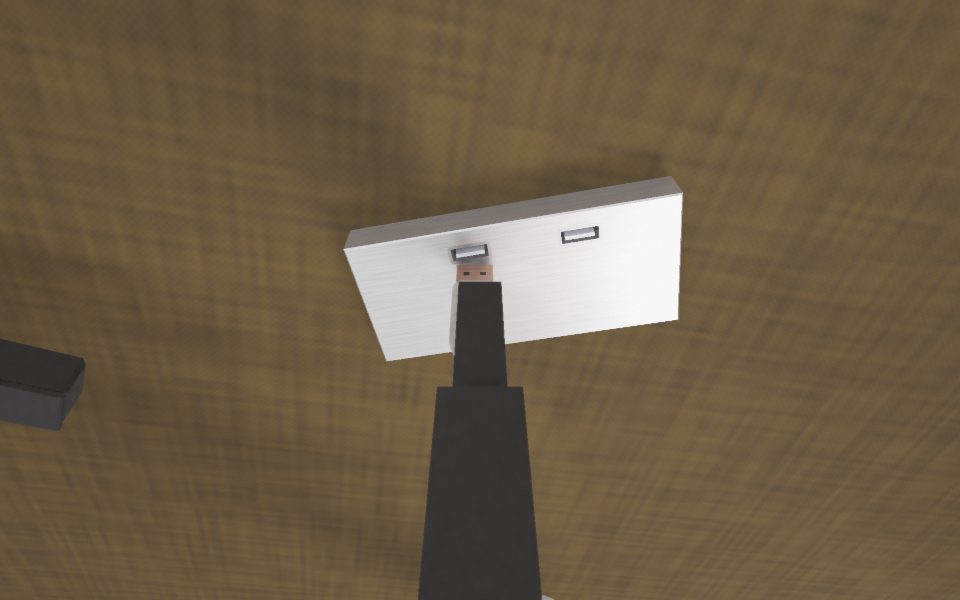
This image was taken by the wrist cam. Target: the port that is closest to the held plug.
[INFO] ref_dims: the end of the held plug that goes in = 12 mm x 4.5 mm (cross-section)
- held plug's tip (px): (474, 270)
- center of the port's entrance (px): (469, 252)
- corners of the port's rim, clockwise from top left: (450, 249), (486, 243), (489, 255), (453, 261)
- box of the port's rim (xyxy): [450, 243, 489, 261]
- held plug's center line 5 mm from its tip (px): (474, 278)
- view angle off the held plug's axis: 32.7 degrees
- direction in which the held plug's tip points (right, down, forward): [-0.01, -0.59, 0.81]
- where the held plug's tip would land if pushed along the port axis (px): (474, 267)
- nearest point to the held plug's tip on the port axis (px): (469, 255)
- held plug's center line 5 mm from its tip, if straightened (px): (474, 278)

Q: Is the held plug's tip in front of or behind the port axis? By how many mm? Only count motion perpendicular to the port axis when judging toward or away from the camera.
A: 5.6 mm behind

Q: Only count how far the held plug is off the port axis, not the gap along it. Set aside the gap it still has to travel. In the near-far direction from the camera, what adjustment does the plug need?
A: Move it nearer the camera.

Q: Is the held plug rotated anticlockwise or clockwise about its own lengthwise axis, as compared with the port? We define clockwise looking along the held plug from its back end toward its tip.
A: clockwise

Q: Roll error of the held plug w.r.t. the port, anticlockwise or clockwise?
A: clockwise
